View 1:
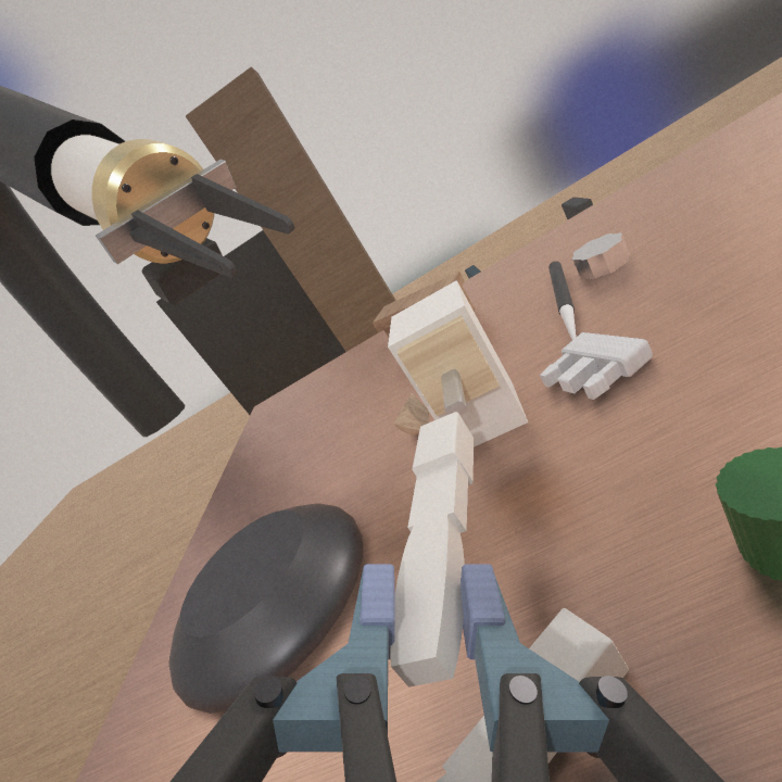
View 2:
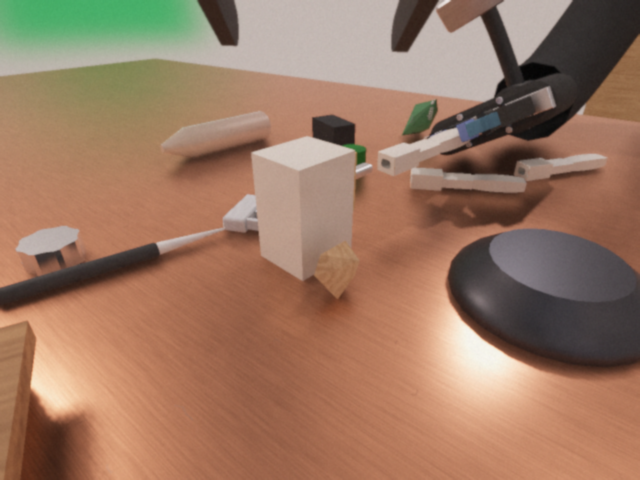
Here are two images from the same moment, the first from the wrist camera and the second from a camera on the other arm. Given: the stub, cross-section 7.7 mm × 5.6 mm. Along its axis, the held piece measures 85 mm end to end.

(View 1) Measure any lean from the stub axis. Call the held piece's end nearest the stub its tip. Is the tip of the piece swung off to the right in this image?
Yes.

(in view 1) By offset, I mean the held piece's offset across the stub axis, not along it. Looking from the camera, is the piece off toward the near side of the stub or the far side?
Far side

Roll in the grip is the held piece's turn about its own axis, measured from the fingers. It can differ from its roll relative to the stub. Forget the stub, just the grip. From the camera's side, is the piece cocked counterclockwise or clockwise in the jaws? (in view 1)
counterclockwise

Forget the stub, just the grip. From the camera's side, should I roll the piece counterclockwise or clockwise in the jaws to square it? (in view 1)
clockwise

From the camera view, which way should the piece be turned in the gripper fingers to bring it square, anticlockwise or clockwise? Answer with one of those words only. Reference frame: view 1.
clockwise

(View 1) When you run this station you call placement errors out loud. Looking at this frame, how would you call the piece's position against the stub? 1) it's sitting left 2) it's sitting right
1

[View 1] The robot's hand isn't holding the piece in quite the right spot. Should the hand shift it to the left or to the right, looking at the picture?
It should shift it to the right.

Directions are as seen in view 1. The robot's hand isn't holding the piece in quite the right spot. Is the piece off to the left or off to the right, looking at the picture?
It's off to the left.
